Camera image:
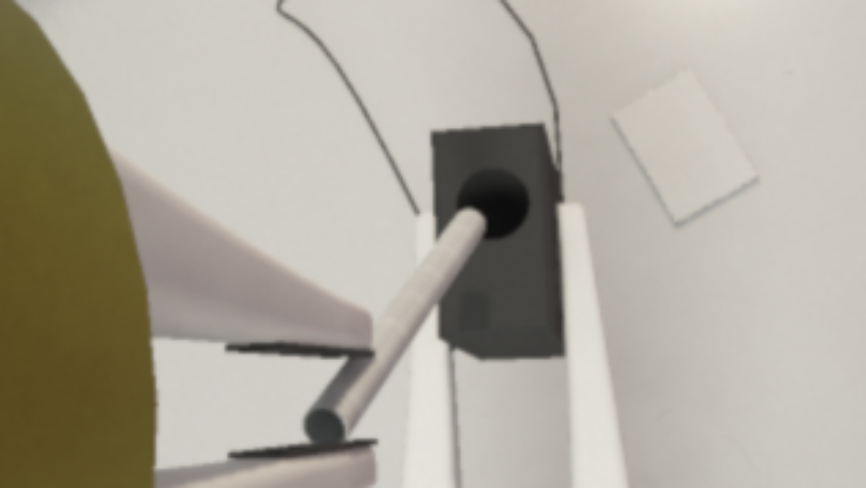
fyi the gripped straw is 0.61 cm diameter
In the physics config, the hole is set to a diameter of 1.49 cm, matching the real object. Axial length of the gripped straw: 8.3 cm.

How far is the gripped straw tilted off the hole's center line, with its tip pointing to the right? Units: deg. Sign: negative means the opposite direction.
+6
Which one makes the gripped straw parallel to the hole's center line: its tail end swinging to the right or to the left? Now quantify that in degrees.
6 deg right
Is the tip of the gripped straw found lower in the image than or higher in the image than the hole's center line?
Lower
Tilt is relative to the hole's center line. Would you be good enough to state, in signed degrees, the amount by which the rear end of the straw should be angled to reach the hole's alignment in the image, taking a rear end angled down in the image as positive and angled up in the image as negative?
-28°
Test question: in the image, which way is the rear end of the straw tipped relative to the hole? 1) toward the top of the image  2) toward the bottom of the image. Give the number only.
2
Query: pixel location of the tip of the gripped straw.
(469, 225)
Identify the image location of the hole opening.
(493, 203)
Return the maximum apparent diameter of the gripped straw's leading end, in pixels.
32
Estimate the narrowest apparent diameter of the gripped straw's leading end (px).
29
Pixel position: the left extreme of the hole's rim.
(456, 205)
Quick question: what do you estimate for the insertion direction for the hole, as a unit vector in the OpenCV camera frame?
[0.26, 0.07, 0.96]
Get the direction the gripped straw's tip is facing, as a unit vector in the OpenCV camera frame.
[0.32, -0.41, 0.85]
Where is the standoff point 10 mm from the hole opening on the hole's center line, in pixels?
(486, 192)
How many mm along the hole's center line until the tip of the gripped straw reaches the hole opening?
Unclear from nearly end-on: probably 0 to 23 mm. A look from the side would settle it.
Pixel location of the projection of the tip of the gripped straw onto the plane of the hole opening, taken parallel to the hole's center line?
(476, 234)
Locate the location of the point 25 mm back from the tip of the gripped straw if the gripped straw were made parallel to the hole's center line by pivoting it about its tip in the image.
(448, 197)
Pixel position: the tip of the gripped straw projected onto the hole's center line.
(486, 192)
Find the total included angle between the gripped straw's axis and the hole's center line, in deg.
29
